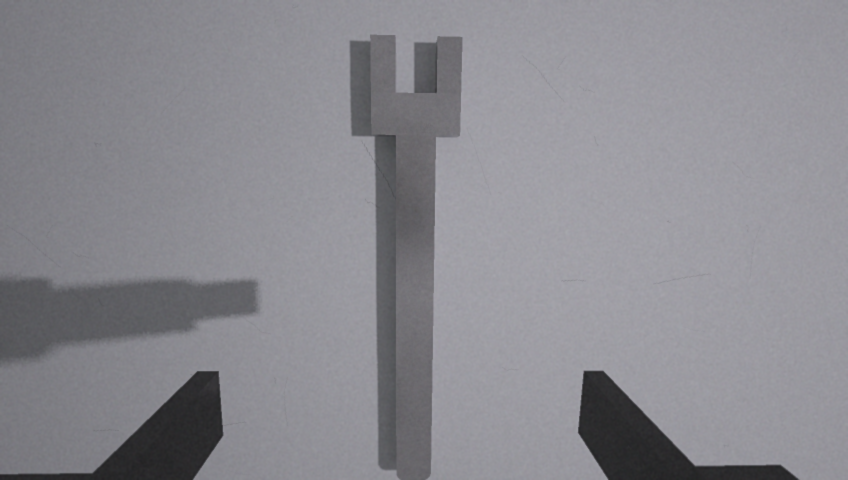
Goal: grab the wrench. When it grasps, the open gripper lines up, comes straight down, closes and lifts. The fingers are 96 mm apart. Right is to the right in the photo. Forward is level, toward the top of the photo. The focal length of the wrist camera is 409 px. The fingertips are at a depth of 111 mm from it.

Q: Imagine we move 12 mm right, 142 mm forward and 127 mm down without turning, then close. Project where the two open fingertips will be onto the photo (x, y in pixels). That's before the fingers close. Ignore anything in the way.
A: (332, 6) and (518, 13)

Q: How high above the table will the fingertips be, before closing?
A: 9 mm

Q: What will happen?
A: The fingers miss it, and close on air.
